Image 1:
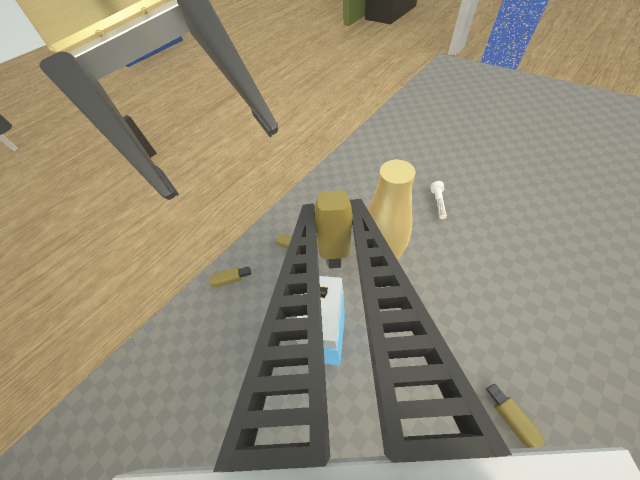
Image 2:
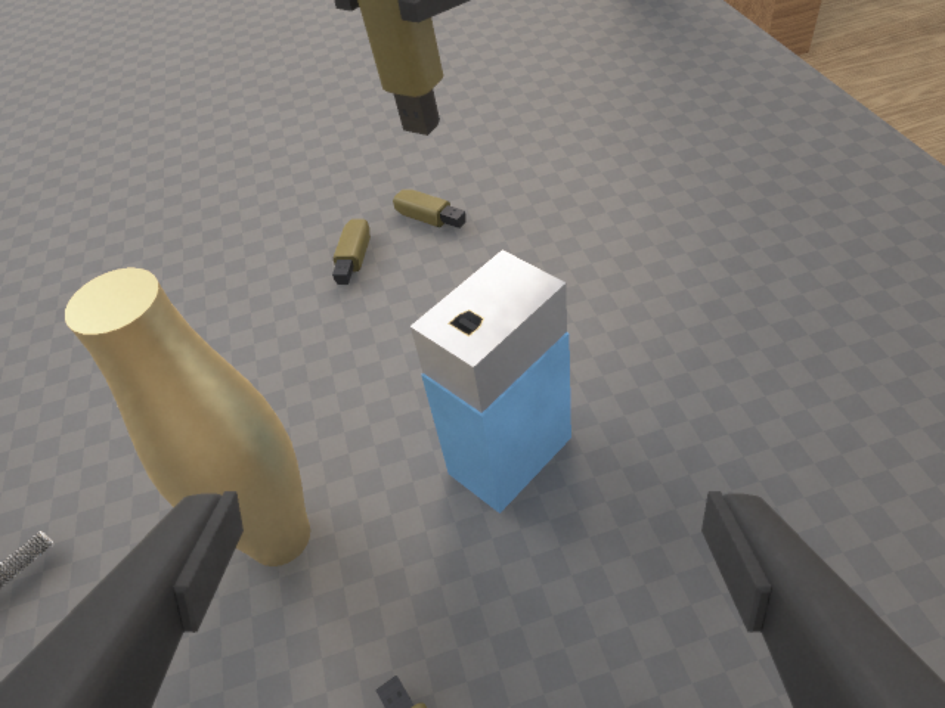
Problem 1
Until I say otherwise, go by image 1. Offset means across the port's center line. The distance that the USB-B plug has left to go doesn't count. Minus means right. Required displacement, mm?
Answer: 10.4 mm
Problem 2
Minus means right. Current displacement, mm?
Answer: -10.4 mm
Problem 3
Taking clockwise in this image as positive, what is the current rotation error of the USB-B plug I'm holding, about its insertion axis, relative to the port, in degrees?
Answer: -11°
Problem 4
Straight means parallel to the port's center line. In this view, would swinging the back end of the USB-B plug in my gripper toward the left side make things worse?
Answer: No
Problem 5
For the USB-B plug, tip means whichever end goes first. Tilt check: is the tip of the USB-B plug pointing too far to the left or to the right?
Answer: left
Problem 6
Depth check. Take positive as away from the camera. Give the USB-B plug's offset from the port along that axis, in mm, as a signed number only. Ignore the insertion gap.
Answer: -11.0
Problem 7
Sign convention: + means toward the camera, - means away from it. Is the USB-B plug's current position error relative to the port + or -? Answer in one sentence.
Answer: The error is +.
